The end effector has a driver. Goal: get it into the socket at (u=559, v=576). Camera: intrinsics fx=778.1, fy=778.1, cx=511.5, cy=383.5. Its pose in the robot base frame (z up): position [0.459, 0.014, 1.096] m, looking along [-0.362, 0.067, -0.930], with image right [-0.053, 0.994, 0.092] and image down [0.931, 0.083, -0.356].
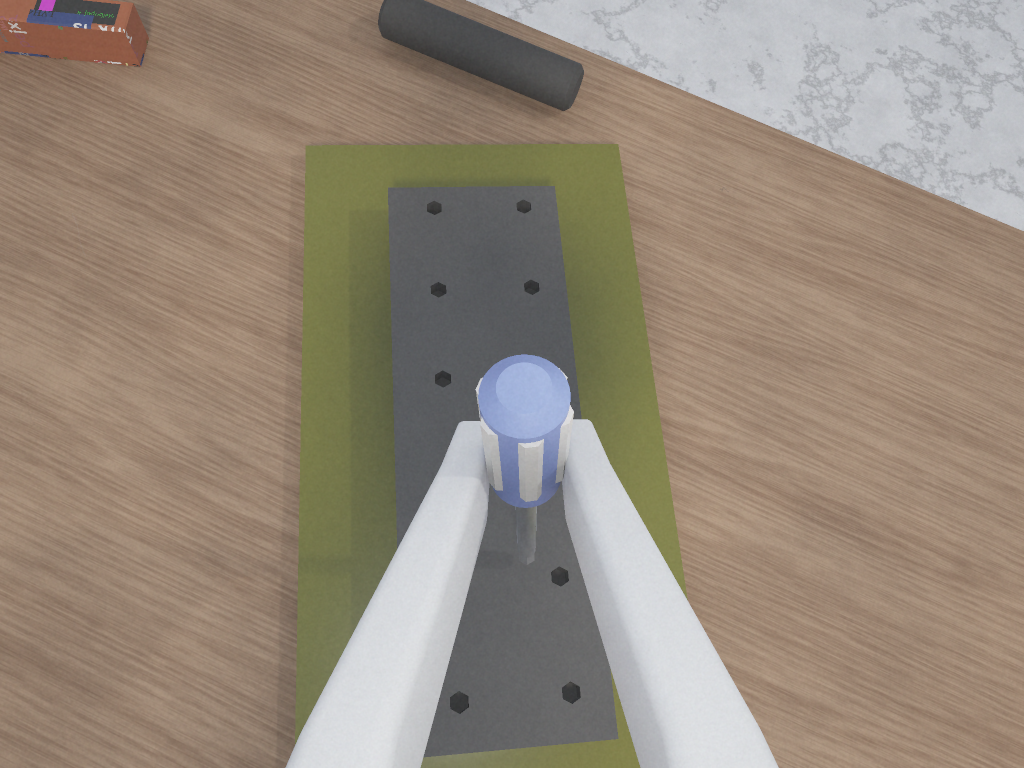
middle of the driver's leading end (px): (526, 556)
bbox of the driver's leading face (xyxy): [519, 548, 534, 564]
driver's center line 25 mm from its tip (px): (526, 535)
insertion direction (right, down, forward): [-0.09, 0.36, 0.93]
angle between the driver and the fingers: 50°
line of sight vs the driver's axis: 13°
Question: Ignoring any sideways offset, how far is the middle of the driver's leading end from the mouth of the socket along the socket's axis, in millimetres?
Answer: Hard to tell when looking along the axis: roughly 0 to 15 mm. A look from the side would settle it.
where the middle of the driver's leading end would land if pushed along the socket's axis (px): (524, 559)
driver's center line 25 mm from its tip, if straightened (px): (537, 542)
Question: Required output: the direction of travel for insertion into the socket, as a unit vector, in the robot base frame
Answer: [0.00, 0.00, -1.00]
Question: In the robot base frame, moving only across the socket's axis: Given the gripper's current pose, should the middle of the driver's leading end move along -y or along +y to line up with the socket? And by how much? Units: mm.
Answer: +y, 11.0 mm
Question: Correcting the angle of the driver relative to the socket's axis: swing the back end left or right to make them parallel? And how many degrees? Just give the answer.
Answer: right, 6°
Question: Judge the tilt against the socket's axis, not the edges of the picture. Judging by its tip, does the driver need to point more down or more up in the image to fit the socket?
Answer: up
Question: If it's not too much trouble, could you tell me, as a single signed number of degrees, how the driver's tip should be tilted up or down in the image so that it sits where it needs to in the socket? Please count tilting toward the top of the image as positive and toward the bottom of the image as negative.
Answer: +4°
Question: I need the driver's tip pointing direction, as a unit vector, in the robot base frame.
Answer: [0.07, 0.12, -0.99]
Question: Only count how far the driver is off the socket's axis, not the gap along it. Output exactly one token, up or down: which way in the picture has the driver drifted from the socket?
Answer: up
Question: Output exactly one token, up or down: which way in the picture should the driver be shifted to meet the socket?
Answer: down
